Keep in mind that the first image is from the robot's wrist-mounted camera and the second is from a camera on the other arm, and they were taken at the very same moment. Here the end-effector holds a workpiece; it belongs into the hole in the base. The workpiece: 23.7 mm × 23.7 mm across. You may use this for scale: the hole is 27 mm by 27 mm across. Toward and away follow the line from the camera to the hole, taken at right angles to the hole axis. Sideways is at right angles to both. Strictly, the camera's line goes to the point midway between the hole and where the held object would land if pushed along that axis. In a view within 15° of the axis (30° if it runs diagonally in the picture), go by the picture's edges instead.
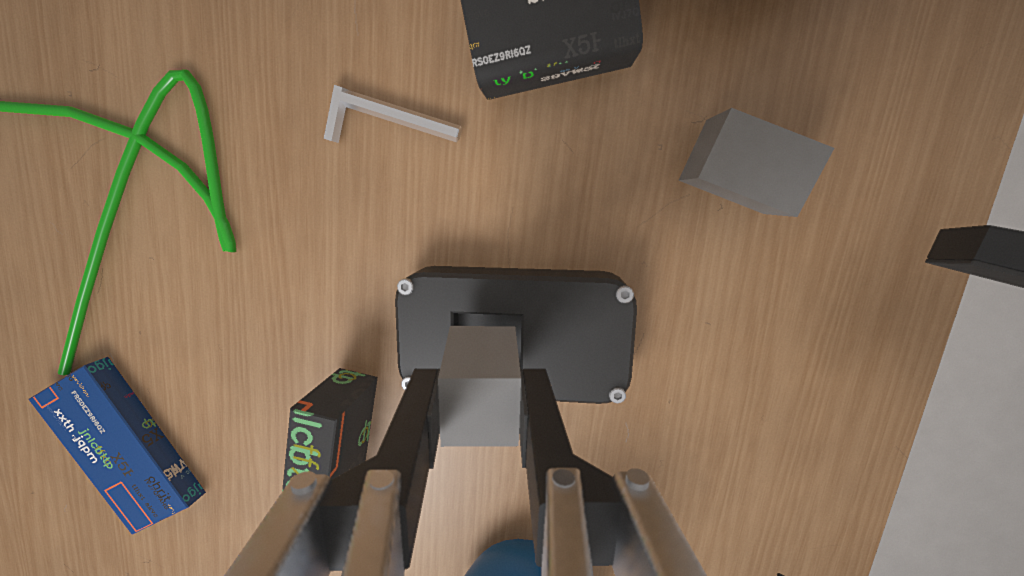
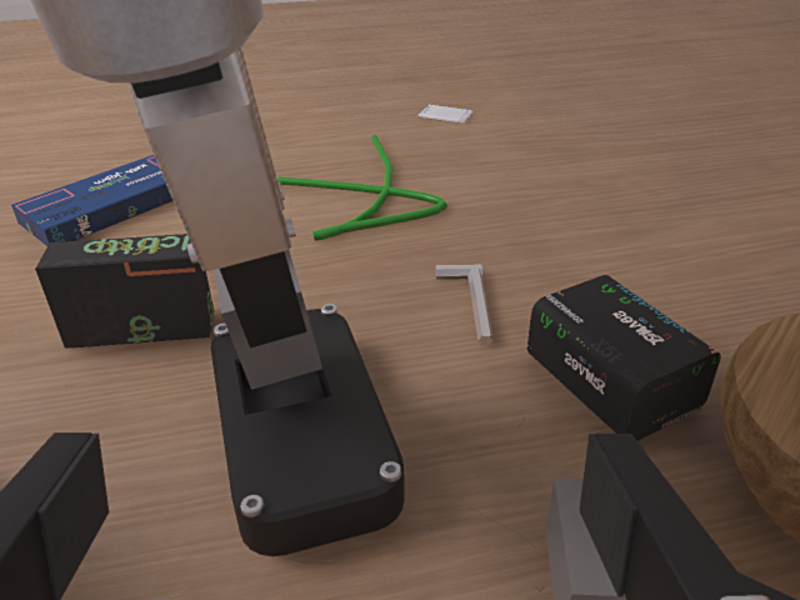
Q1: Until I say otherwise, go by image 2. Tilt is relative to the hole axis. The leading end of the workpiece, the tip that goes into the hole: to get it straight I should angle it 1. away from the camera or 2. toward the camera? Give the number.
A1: 2

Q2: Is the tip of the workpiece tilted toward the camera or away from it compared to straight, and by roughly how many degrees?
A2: Away from the camera, 8.2°

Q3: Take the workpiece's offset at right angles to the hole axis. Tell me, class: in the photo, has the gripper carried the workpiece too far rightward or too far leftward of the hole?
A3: It has carried it too far rightward.

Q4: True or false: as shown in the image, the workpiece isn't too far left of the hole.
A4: True

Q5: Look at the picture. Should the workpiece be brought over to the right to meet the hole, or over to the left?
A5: left

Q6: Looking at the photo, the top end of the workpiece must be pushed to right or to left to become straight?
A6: right

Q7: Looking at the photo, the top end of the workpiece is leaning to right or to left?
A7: left
